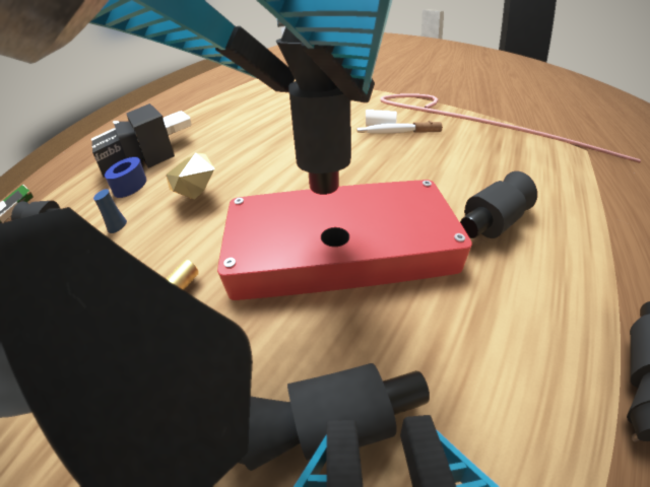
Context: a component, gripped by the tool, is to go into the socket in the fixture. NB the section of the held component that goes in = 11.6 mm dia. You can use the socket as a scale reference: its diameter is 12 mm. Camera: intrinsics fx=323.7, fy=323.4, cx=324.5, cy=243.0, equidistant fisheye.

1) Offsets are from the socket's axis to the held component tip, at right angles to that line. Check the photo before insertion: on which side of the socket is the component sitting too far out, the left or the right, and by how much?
The left, 4 mm

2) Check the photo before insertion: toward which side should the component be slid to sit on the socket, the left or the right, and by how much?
The right, 4 mm

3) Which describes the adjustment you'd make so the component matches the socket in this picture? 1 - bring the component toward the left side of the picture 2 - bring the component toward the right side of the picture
2

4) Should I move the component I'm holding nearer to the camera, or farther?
I should move it nearer.
